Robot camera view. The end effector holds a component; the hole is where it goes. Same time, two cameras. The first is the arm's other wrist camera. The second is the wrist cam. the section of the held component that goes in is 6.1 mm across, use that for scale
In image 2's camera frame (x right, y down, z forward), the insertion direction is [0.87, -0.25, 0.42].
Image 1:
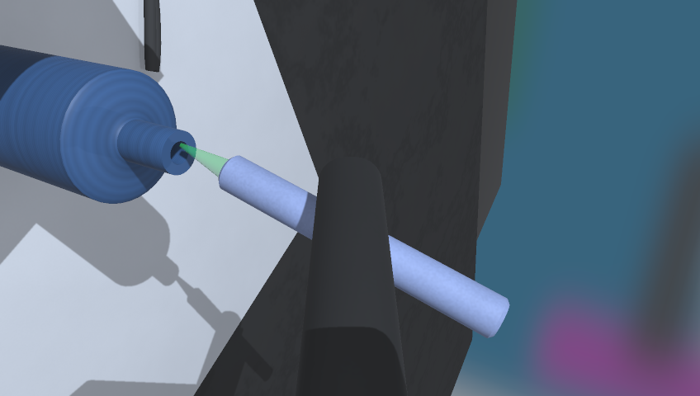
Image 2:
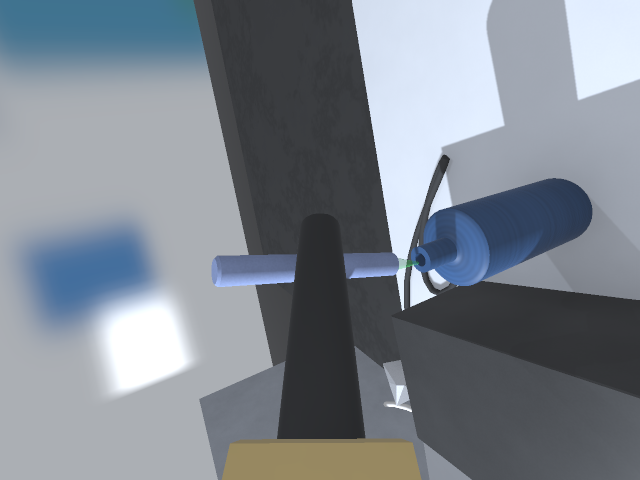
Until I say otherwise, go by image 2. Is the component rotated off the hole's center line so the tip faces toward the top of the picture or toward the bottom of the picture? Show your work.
Tip at (418, 262)
50 mm back along its center line: (331, 266)
If it were straight, that would be at (328, 295)
The difference has a component of 26.0 px toward the top of the picture
At about 2.44 px/mm, that's 26.0 / 2.44 = 10.7 mm
Its tail end leans asin(10.7 / 50) = 12° that way, so its tip points toward the bottom of the picture
So: Down

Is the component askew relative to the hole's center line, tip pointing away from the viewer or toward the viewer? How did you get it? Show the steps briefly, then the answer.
If it were straight, the component would be seen about 51° from end-on
It's seen about 42° from end-on
Its tail end leans 51 - 42 = 9° toward the viewer, so its tip points away from the viewer
So: Away

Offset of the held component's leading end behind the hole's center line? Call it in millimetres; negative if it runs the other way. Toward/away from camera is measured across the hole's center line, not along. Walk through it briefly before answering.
Image 2: tip at (418, 262), hole at (420, 259)
Image 1: tip at (181, 145), hole at (179, 153)
Let g be the gap along the axis, d the offset away from image 2's camera, and s the offset downward in image 2
s ≈ 1.1 mm
In image 2 it looks 1.6 mm out along the axis: 0.77 g + 0.64 d = 1.6
In image 1 it looks -2.3 mm across the axis (down is positive): -0.98 d - 0.21 s = -2.3
Solving: g = 0.3 mm, d = 2.1 mm
So: +2.1
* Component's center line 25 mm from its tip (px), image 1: (253, 184)
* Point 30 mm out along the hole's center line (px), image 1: (265, 176)
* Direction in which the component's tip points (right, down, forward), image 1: [-0.86, -0.45, 0.25]
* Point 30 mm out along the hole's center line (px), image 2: (369, 278)
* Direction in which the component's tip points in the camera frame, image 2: [0.86, 0.01, 0.52]
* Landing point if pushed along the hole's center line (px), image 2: (418, 262)
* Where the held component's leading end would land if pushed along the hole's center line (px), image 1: (180, 144)
